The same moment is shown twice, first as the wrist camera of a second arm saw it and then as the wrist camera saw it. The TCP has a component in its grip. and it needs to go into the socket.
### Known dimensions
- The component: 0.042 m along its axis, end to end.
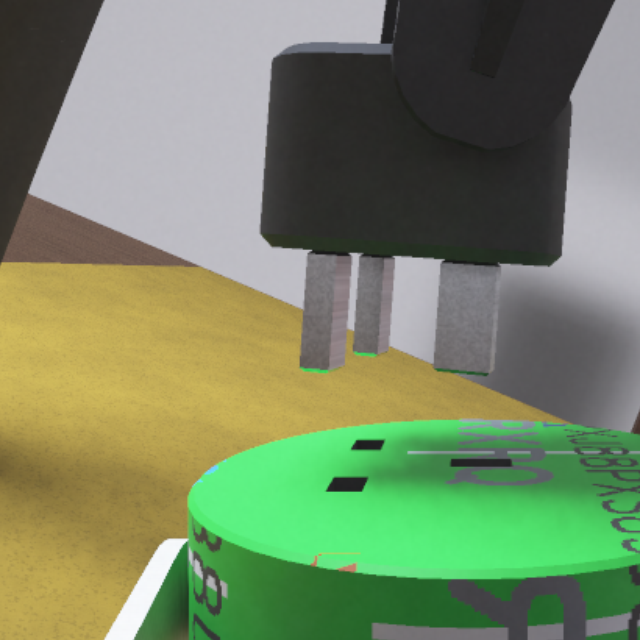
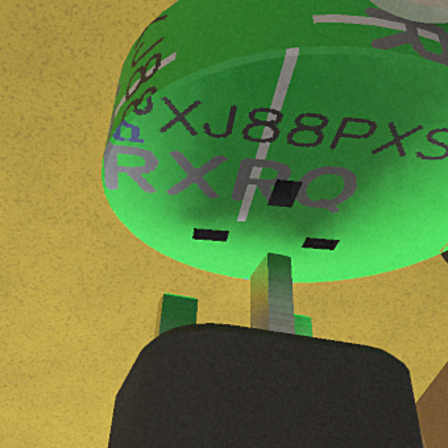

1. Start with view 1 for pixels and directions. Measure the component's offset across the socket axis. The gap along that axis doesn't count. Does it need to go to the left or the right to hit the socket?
right

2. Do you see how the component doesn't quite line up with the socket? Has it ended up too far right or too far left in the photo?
It's ended up too far left.

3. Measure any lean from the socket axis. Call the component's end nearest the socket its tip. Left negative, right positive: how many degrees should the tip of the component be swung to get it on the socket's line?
4.1°

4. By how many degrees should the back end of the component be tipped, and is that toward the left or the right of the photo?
4.1°, toward the left.

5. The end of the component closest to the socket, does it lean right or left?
It leans left.

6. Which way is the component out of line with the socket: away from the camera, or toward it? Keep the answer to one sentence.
It is out of line away from the camera.
